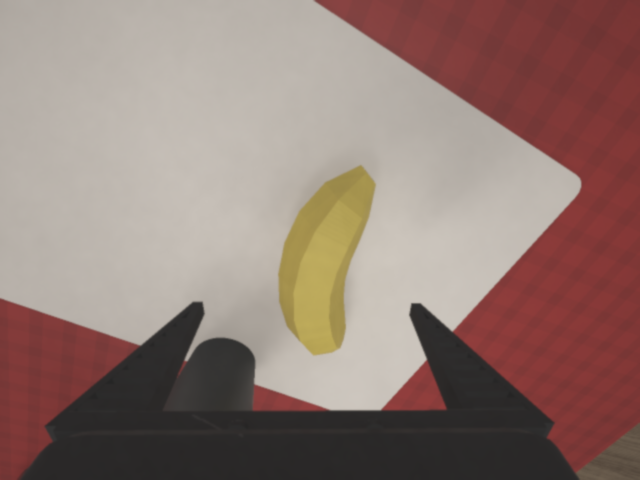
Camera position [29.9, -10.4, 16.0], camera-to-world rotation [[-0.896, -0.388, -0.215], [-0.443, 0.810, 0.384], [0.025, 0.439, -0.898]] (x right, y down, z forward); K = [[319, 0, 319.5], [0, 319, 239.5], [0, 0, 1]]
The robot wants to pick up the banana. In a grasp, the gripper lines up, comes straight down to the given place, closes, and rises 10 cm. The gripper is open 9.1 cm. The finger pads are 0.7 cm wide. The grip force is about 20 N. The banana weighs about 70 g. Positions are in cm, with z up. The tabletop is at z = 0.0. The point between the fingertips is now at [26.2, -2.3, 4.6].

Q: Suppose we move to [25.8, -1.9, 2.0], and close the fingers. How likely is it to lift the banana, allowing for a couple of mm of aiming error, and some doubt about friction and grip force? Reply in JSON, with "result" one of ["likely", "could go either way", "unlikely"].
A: {"result": "could go either way"}

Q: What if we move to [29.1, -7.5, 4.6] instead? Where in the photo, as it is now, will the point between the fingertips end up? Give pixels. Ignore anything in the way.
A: [297, 176]

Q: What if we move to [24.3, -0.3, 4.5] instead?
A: [325, 349]

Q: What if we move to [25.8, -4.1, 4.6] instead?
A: [336, 280]

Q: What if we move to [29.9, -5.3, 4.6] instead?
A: [254, 217]

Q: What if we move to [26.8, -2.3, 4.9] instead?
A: [296, 308]
